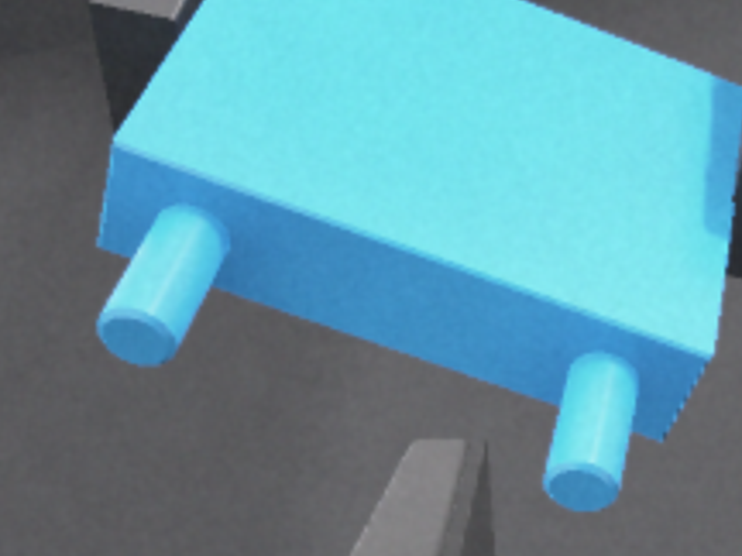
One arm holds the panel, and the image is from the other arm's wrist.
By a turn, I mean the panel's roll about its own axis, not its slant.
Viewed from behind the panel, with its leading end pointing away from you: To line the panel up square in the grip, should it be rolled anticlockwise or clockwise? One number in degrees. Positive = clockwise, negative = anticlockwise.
11

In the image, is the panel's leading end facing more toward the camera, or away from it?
toward

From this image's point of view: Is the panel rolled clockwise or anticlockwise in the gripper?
clockwise
